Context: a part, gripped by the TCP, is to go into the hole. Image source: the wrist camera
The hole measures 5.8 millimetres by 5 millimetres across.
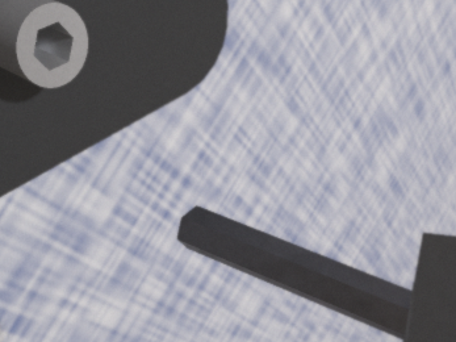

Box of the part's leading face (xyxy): [175, 205, 203, 246]
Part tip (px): (189, 226)
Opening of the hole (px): (53, 46)
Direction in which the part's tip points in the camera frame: [-0.86, -0.36, 0.35]
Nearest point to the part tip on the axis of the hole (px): (195, 110)
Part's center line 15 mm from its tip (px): (299, 271)
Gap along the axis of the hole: 23.0 mm
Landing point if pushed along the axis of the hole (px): (59, 155)
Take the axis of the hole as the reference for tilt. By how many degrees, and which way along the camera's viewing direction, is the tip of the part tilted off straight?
4° toward the camera
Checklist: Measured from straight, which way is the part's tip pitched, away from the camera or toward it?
The tip is pitched 4° toward the camera.
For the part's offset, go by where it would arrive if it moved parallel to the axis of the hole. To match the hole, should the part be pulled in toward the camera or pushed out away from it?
Pulled in
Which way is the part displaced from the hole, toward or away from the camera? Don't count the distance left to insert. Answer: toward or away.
away
